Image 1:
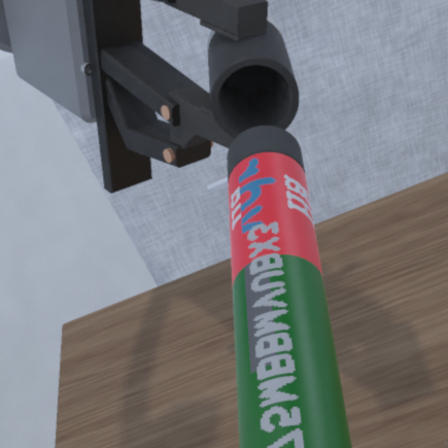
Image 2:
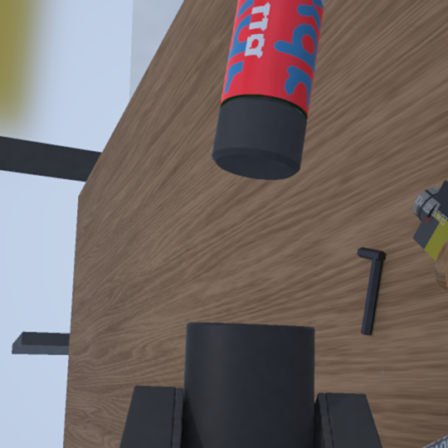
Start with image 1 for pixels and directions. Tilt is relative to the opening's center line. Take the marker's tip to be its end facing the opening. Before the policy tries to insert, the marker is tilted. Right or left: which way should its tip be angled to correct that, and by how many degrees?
Left, 2.2 degrees
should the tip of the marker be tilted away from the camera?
yes
